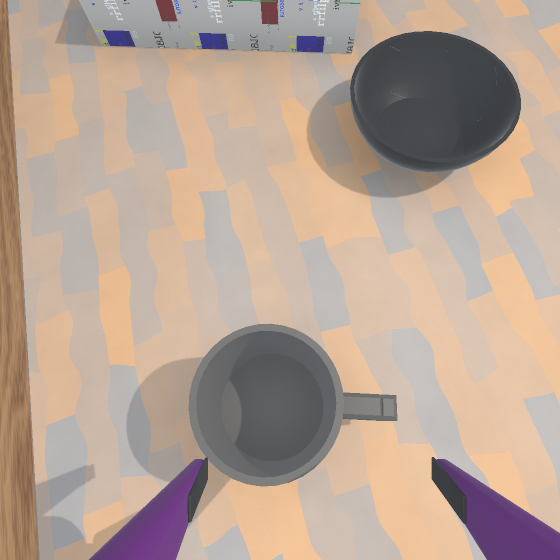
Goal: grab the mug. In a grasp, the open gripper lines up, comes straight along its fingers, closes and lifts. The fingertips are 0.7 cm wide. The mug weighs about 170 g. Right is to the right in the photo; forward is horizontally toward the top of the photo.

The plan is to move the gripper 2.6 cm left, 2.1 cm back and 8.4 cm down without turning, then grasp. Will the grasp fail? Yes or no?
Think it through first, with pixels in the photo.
Open fingertips: [188, 494] and [330, 494]
Their height above the table: 3.5 cm
Way in: clear.
Between the pads: nothing. They close 0.7 cm to the side of it.
Answer: Yes

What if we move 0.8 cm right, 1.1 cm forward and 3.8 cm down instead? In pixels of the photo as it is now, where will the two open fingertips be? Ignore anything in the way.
[244, 429] and [415, 429]

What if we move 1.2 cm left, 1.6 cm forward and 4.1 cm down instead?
[201, 417] and [368, 417]

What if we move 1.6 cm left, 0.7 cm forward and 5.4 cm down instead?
[197, 438] and [355, 438]

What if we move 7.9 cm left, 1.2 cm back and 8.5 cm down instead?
[89, 474] and [228, 474]
